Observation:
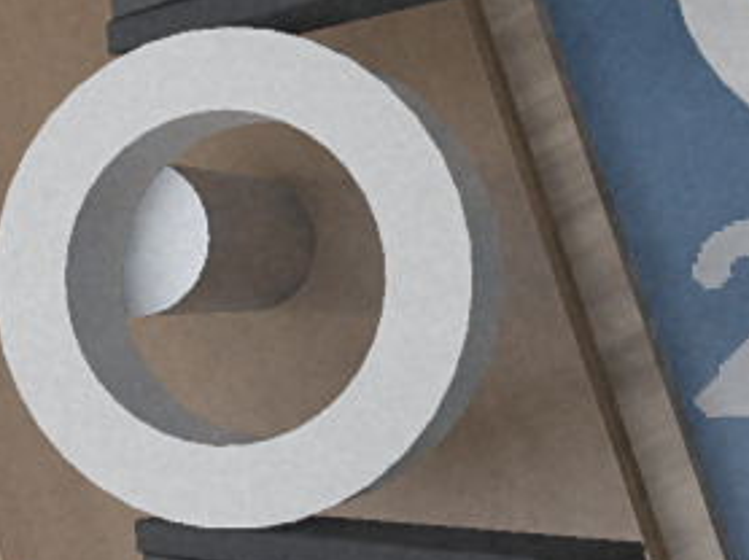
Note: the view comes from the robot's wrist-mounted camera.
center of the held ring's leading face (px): (267, 278)
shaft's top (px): (132, 237)
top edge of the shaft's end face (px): (135, 158)
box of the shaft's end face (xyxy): [59, 158, 207, 316]
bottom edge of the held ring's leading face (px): (257, 511)
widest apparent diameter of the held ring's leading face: 466 px
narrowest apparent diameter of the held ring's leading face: 447 px
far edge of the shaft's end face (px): (59, 234)
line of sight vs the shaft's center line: 20.7°
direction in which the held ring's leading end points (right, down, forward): [0.43, 0.01, 0.90]
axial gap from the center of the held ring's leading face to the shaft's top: 1.8 mm
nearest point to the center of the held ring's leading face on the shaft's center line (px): (123, 236)
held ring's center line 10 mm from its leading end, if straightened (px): (222, 278)
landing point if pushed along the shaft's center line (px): (274, 278)
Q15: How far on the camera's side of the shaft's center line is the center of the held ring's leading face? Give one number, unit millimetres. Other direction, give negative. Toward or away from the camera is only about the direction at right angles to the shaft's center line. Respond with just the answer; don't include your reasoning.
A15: 10.7
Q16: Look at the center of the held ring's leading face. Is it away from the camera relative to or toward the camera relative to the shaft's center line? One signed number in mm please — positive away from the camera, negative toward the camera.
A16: -10.7
